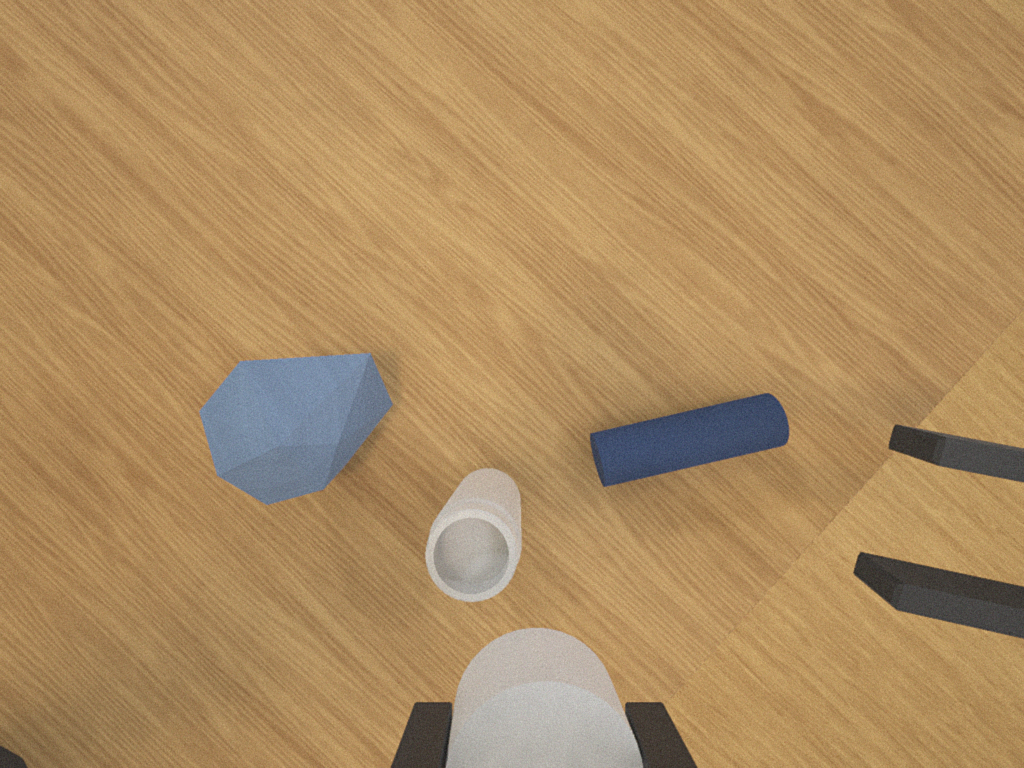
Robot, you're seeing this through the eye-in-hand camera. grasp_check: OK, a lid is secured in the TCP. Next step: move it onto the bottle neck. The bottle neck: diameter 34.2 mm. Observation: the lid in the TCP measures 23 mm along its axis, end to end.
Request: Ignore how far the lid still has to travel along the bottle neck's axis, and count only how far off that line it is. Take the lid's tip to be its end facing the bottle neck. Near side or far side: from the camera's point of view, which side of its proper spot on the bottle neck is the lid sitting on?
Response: Far side
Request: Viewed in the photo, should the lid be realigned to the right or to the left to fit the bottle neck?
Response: Left
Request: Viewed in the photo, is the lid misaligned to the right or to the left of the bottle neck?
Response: Right
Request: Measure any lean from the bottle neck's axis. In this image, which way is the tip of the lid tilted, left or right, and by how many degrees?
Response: Left, 2 degrees
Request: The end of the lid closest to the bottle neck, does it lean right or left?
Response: It leans left.
